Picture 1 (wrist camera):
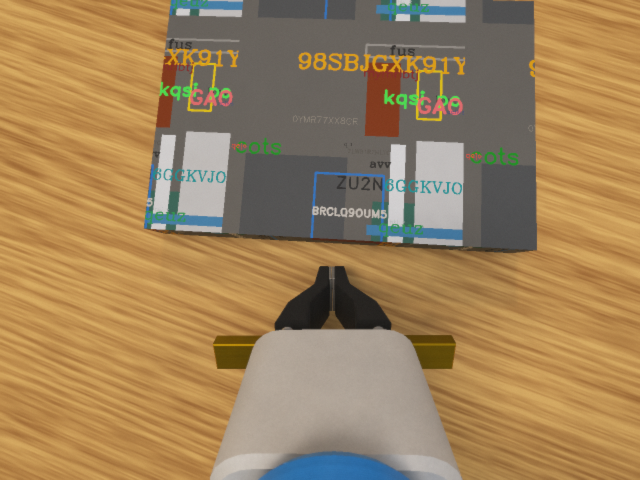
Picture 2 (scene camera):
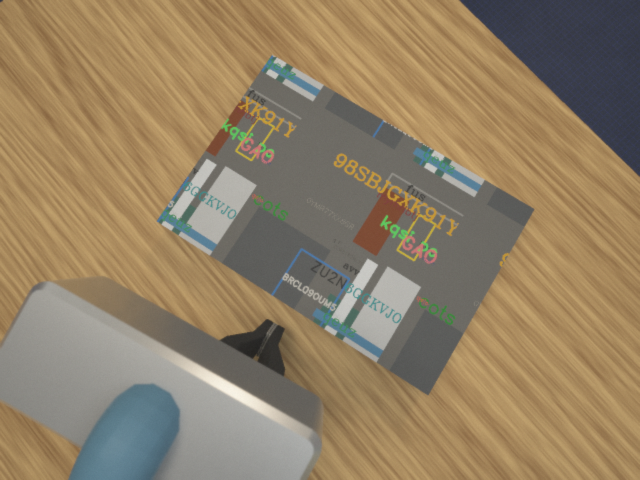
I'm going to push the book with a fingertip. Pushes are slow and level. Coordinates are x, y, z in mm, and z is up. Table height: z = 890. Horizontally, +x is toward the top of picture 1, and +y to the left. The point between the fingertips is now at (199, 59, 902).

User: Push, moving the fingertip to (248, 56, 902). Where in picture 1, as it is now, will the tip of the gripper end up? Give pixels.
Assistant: (337, 195)

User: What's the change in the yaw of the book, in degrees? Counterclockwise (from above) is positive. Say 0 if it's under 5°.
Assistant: 0
